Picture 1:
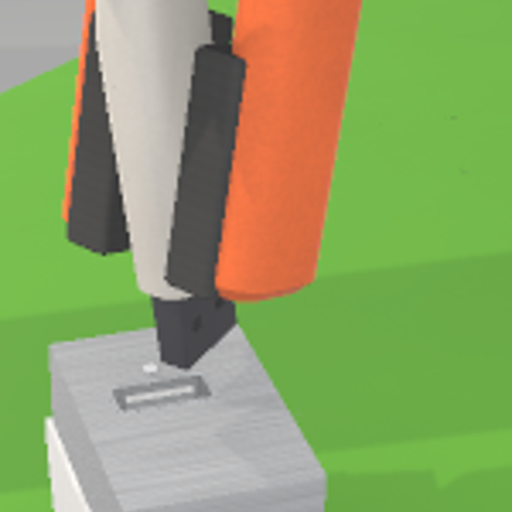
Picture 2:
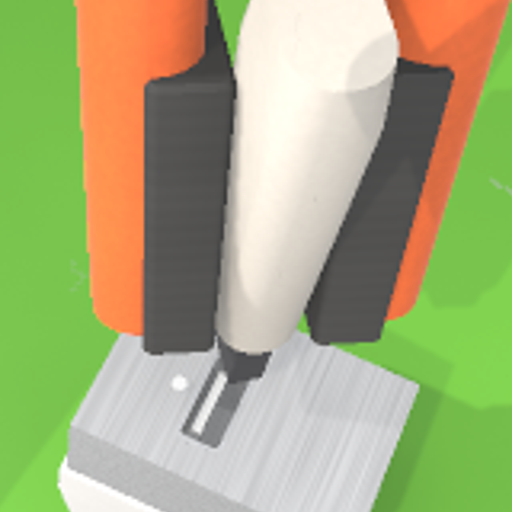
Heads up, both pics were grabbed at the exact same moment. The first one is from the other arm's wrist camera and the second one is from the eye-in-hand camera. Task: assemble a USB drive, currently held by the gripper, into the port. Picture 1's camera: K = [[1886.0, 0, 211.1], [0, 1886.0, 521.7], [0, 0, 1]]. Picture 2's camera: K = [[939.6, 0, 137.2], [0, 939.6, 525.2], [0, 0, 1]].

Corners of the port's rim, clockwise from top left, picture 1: (110, 389), (201, 374), (212, 396), (121, 411)
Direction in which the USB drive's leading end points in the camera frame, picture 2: [-0.03, 0.24, 0.97]

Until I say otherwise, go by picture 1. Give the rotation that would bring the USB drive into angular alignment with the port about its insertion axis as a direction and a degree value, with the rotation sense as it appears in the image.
clockwise 38.1 deg

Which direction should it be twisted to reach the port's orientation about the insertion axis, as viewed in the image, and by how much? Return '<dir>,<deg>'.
clockwise,38.1
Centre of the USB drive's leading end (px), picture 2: (233, 338)

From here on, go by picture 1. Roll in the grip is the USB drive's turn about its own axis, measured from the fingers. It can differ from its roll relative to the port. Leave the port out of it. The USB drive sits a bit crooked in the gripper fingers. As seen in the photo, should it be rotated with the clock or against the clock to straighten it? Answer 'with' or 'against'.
with
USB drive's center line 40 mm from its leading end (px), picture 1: (160, 74)
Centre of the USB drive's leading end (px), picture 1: (199, 343)
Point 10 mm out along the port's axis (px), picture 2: (232, 362)

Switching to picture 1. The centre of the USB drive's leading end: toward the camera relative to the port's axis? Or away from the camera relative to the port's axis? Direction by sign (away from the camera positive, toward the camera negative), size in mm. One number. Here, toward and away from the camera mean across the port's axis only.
3

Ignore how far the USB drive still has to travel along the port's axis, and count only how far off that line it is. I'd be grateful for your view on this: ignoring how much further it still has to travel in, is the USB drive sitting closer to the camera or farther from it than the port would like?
farther

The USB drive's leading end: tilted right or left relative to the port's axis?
Right

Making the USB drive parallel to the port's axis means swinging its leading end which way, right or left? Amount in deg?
Left, 7.6°
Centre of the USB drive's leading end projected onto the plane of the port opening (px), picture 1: (199, 380)
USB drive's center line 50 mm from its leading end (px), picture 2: (320, 44)

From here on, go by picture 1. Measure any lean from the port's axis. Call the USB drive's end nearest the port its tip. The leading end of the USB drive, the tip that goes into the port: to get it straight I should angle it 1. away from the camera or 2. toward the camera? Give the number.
2

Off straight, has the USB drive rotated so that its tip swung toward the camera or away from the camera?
Away from the camera
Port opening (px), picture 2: (217, 401)
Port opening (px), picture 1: (161, 392)
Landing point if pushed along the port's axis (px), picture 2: (224, 362)

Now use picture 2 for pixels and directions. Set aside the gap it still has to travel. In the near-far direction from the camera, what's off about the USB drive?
It's too far from the camera.

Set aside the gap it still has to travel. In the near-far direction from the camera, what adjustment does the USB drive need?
Move it nearer the camera.

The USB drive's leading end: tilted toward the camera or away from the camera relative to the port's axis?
Away

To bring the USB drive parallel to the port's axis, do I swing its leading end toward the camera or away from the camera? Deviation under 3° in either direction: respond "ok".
Toward
